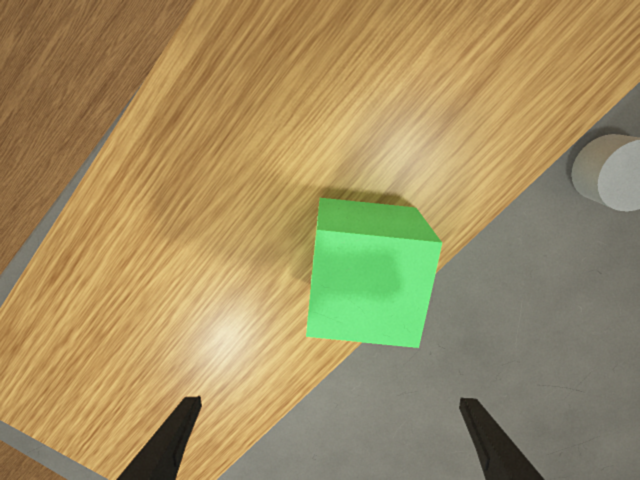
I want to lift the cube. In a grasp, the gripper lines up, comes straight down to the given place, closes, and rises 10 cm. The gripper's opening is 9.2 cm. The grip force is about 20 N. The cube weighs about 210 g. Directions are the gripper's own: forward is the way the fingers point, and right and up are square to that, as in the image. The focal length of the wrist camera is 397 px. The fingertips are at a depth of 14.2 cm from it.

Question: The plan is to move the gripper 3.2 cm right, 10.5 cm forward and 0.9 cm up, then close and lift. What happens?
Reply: It's held firmly, and lifts cleanly.
